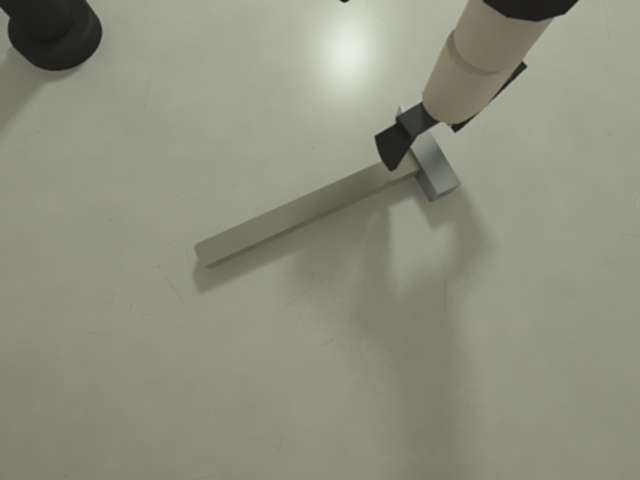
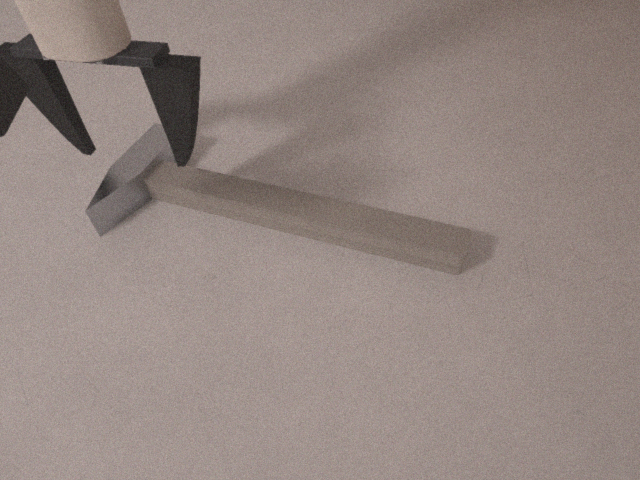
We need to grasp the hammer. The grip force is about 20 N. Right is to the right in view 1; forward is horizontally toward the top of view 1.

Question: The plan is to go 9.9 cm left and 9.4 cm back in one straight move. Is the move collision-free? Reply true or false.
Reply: true
